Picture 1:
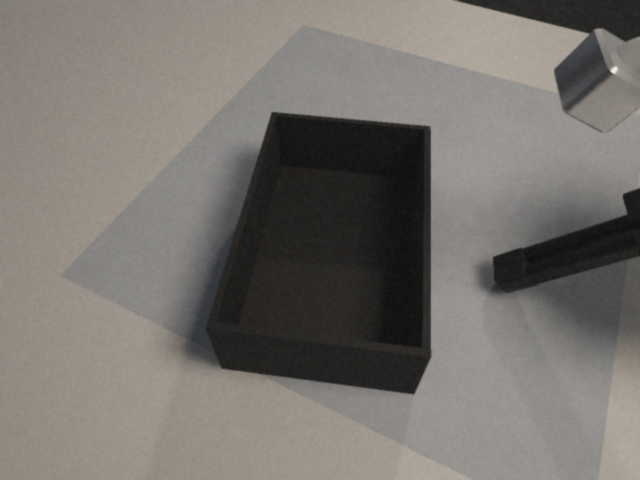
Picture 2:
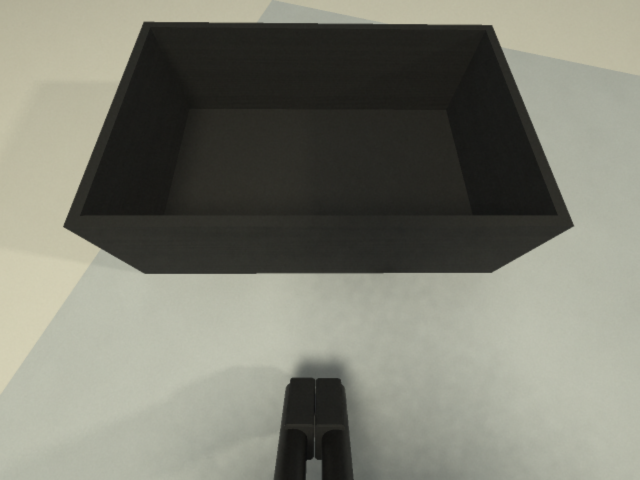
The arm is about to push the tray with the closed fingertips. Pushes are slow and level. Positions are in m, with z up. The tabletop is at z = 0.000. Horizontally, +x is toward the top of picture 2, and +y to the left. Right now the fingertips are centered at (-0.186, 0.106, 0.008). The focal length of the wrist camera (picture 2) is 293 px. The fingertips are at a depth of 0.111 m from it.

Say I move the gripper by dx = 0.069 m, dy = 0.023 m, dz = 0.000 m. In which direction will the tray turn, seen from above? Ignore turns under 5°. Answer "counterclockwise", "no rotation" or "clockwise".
clockwise

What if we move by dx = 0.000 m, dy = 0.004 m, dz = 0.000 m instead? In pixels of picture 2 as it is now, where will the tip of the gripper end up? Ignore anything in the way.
(304, 393)
